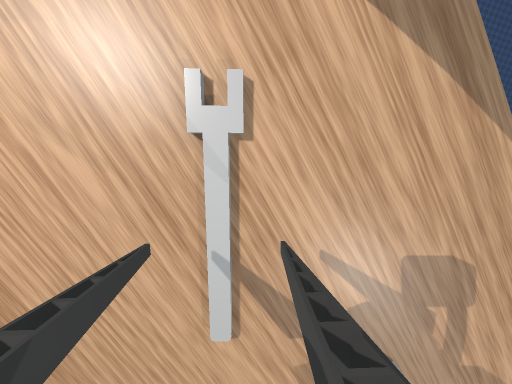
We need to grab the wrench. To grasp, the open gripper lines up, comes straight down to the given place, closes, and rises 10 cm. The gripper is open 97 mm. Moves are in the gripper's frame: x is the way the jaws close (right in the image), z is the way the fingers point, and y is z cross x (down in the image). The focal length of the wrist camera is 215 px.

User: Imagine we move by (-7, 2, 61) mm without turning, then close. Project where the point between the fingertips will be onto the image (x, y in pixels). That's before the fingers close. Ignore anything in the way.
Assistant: (218, 223)

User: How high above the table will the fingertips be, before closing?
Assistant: 9 mm

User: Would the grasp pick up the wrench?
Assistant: Yes.

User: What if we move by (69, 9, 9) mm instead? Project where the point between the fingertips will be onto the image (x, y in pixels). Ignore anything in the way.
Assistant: (304, 251)

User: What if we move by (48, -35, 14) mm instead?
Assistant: (277, 197)
